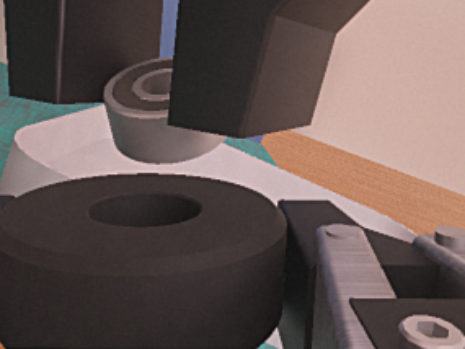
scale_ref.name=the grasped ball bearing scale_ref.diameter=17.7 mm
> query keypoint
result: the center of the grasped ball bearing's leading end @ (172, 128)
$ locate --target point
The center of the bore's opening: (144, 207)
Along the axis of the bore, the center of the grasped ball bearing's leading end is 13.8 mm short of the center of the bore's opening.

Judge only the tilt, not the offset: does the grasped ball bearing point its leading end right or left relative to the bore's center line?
Right

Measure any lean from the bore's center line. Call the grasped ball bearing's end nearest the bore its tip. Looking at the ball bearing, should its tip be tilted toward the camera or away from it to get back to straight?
toward

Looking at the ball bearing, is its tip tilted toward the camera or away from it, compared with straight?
away

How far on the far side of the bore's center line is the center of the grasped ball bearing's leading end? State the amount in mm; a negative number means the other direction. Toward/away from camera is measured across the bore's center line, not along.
-5.0

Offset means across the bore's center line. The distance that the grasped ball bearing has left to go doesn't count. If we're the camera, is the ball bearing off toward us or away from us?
toward us

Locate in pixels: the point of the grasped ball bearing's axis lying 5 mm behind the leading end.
(167, 99)

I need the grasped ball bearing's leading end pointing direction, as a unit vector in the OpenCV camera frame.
[0.10, 0.82, 0.56]

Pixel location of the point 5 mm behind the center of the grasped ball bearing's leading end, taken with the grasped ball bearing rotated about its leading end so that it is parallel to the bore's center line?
(172, 95)

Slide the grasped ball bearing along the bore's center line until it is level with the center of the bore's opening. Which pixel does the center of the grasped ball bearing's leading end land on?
(171, 216)
